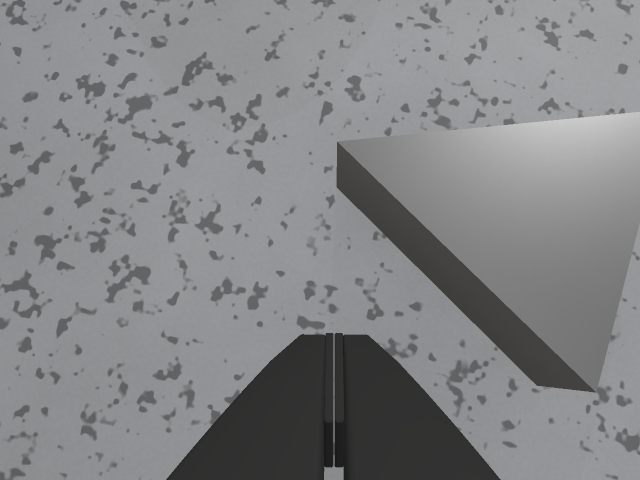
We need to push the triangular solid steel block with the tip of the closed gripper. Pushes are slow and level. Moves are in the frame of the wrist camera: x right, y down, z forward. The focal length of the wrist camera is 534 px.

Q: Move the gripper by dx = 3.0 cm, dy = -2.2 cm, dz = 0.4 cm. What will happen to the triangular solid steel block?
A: It slides along with almost no turn.

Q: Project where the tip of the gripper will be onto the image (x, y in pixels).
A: (469, 250)

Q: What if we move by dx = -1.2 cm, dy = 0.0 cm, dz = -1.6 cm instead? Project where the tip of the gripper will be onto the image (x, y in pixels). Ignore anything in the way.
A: (272, 374)

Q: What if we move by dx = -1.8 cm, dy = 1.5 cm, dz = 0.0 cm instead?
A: (249, 424)
